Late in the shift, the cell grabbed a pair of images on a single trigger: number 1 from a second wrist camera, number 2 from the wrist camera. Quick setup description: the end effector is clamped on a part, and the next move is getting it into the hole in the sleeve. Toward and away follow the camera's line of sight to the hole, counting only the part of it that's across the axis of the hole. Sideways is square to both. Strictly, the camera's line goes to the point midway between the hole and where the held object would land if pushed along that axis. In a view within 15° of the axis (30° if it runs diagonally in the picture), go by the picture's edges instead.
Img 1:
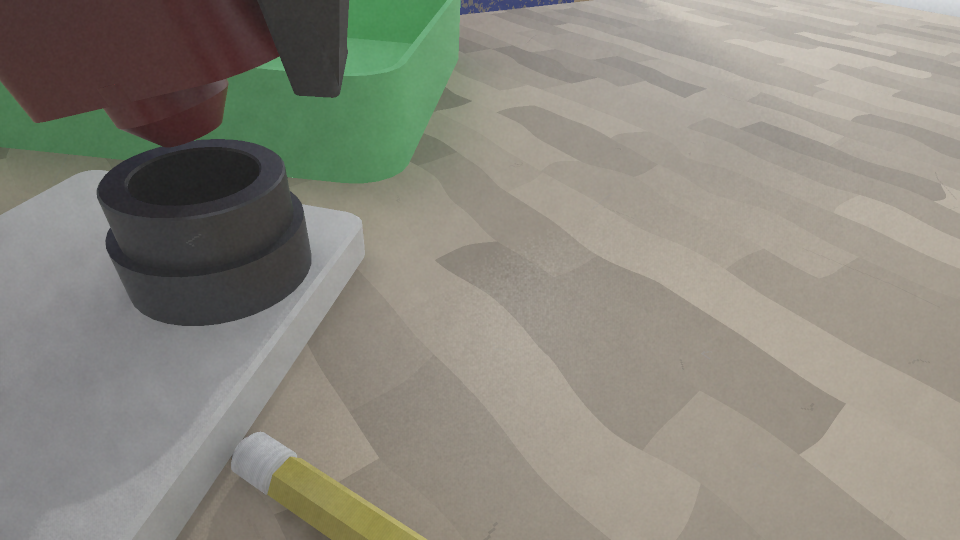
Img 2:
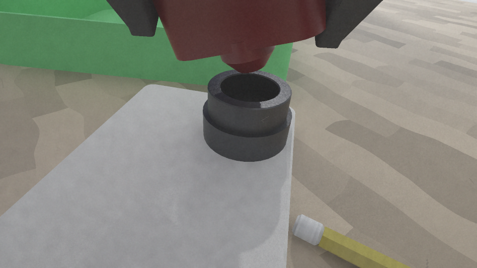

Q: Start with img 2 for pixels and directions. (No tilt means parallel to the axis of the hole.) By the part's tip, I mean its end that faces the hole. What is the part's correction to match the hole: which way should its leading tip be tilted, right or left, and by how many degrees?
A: Left, 18 degrees

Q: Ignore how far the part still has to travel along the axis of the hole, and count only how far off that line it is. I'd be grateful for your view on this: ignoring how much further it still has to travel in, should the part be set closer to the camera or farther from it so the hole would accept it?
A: closer

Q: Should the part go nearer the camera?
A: Yes
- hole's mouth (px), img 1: (195, 173)
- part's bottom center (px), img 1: (192, 132)
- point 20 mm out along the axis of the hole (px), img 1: (161, 63)
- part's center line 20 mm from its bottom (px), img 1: (120, 17)
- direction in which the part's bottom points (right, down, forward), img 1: [0.25, 0.77, 0.59]
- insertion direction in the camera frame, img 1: [-0.06, 0.79, 0.61]
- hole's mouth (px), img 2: (249, 86)
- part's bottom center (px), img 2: (251, 65)
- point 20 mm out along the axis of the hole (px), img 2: (255, 31)
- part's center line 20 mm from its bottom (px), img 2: (237, 8)
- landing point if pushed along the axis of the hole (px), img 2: (249, 82)
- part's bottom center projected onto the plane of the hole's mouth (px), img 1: (202, 166)
